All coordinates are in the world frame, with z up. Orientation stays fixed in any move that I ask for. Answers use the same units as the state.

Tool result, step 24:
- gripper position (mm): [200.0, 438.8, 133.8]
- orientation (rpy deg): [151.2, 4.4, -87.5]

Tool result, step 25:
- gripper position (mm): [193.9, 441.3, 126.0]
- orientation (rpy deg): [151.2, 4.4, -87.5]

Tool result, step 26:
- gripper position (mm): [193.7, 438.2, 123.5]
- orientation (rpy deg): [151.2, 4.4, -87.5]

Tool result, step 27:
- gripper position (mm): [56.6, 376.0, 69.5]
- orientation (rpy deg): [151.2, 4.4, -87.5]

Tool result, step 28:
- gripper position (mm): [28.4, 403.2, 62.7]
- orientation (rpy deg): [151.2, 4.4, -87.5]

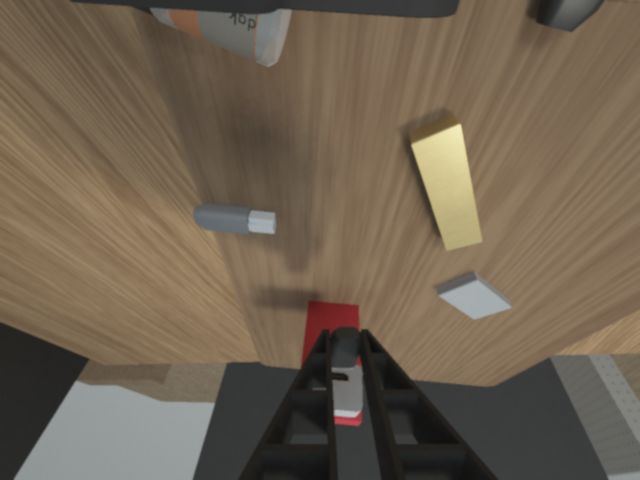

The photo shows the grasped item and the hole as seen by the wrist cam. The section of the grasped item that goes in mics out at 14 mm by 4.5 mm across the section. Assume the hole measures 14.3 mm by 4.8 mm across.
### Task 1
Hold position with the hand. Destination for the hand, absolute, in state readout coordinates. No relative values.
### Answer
[28.4, 403.2, 62.7]

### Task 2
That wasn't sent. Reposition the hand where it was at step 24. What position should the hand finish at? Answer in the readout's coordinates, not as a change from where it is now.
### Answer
[200.0, 438.8, 133.8]

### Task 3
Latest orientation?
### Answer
[151.2, 4.4, -87.5]
